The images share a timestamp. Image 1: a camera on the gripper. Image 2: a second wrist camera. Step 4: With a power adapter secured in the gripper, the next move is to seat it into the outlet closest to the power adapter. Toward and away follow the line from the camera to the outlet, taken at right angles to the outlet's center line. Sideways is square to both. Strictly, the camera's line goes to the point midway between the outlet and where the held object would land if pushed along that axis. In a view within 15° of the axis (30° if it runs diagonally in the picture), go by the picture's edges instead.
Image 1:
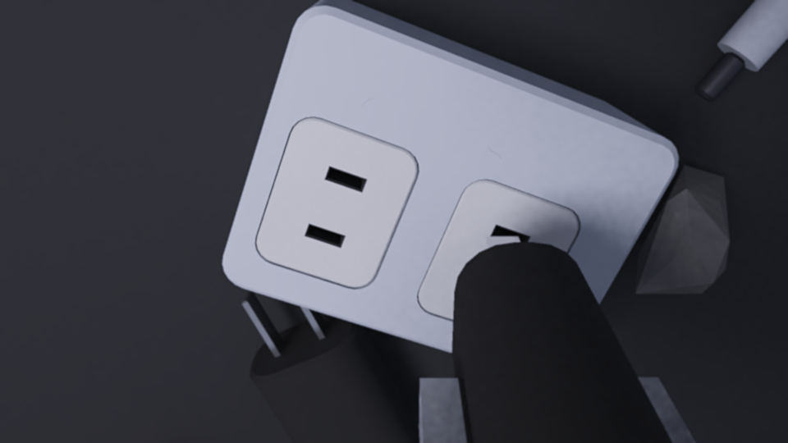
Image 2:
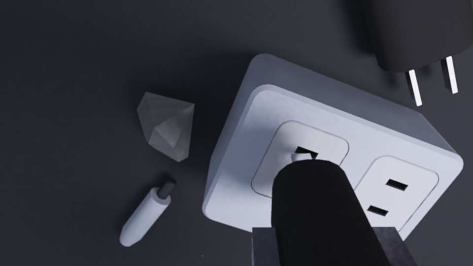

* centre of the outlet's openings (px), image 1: (497, 263)
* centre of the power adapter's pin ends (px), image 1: (499, 267)
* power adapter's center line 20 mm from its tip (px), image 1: (516, 324)
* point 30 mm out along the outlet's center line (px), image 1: (531, 345)
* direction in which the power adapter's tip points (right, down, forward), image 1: [0.01, -0.44, 0.90]
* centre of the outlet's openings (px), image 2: (298, 167)
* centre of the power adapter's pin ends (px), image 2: (298, 171)
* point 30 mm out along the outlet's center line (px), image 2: (310, 227)
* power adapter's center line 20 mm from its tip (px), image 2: (308, 206)
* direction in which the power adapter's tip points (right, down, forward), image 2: [0.01, -0.44, 0.90]
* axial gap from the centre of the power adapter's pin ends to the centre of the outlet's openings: 2.1 mm
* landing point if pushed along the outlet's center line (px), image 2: (298, 167)
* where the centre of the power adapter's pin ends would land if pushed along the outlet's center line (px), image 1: (497, 262)
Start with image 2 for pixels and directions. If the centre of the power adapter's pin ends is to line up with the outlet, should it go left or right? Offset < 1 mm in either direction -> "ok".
ok
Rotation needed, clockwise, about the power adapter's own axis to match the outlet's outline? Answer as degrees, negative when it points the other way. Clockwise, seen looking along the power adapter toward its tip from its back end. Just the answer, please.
+21.4
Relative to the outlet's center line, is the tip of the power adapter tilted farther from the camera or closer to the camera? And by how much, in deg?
2.4 degrees farther
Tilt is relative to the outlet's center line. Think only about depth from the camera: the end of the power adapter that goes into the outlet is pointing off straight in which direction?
Away from the camera
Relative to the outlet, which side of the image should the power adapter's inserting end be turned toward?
Right
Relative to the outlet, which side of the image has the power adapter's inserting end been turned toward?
Left
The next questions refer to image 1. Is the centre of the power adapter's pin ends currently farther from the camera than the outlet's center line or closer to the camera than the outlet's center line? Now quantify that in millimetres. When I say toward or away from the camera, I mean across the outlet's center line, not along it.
0.1 mm closer
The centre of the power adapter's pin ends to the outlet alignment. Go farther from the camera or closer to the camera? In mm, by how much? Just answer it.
0.1 mm farther
